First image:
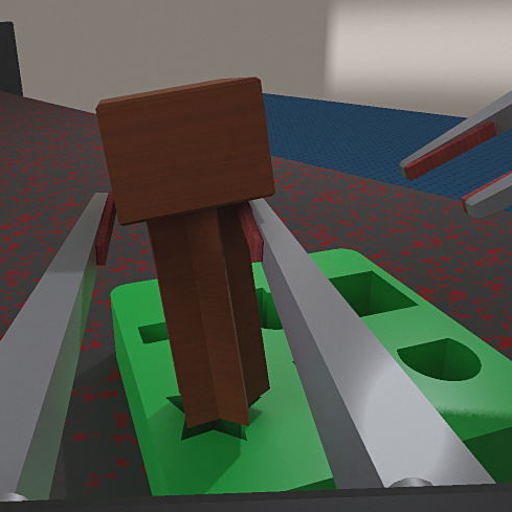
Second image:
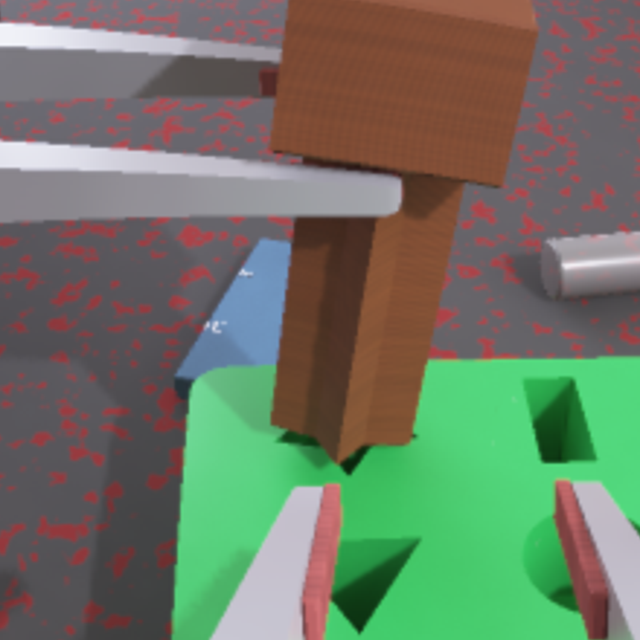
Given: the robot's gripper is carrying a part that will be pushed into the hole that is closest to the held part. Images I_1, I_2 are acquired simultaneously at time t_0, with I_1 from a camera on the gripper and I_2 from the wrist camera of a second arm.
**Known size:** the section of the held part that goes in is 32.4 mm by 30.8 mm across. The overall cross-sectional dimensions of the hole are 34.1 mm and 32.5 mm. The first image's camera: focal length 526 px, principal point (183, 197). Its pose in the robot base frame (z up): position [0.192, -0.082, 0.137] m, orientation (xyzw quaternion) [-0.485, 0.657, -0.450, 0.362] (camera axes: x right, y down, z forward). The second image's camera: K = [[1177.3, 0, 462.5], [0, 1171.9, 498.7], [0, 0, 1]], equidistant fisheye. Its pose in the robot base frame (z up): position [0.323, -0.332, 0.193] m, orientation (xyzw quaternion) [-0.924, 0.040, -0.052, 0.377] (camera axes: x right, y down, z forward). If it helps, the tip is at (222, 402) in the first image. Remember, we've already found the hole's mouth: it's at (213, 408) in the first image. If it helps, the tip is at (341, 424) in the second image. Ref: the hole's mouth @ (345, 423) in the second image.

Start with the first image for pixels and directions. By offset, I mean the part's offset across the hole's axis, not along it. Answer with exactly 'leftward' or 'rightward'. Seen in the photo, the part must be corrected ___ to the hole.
leftward
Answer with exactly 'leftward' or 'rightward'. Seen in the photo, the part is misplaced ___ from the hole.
rightward
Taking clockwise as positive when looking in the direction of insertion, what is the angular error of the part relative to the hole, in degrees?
6.9°
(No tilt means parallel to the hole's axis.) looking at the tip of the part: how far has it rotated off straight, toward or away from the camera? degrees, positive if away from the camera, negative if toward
-5.6°
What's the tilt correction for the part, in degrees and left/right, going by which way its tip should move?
7.6° left
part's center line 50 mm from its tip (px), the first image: (199, 266)
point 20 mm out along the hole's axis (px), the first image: (212, 359)
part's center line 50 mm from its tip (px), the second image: (372, 233)
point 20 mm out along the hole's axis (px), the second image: (345, 357)
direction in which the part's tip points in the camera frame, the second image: [-0.19, 0.76, 0.62]
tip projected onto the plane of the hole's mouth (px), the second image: (341, 432)
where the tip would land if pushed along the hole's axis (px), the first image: (222, 408)
